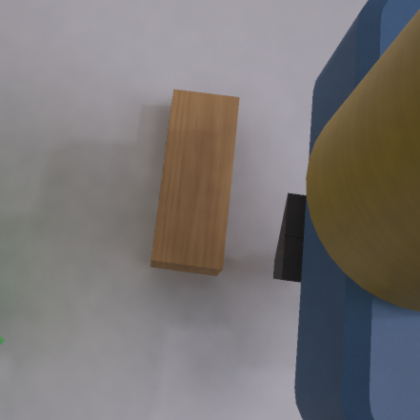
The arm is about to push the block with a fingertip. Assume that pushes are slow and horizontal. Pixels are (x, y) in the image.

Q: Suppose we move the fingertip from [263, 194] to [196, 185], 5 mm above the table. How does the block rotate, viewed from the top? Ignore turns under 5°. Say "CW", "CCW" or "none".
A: none
